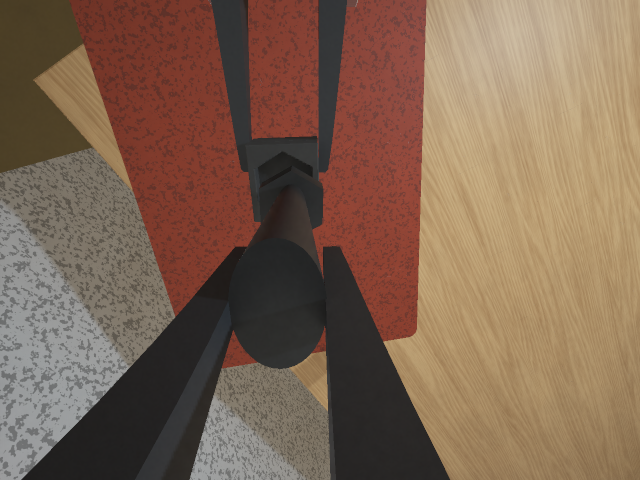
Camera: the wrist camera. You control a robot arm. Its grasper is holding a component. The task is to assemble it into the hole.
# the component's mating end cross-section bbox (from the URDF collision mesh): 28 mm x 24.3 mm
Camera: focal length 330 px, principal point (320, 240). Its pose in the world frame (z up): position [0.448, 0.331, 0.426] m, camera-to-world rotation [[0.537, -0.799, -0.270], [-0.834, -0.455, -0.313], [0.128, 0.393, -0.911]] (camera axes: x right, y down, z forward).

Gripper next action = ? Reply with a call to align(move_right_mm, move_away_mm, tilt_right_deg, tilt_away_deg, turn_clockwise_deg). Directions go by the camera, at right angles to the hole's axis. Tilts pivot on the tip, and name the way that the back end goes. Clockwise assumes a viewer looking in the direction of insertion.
align(-4.8, -2.0, -1, 1, -3)
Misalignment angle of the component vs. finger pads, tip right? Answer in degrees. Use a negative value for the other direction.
-2
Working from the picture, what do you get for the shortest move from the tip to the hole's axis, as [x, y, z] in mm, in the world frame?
[0.5, 5.2, -0.4]
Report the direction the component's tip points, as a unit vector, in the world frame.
[0.05, -0.07, -1.00]
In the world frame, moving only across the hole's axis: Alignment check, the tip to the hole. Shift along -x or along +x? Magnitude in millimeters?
+x, 0.5 mm
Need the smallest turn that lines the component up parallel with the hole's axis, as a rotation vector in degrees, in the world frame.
[0, -1, 0]
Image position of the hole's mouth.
(284, 184)
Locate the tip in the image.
(292, 198)
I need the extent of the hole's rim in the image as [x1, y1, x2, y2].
[255, 153, 312, 213]
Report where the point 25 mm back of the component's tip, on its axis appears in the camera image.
(290, 218)
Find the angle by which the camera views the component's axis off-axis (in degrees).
16°
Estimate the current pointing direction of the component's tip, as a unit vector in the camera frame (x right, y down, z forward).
[-0.04, -0.40, 0.92]
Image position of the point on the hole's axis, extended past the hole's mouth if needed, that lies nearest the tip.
(282, 191)
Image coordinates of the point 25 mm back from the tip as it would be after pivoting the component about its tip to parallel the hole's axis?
(288, 219)
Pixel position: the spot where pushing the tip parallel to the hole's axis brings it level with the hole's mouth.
(293, 191)
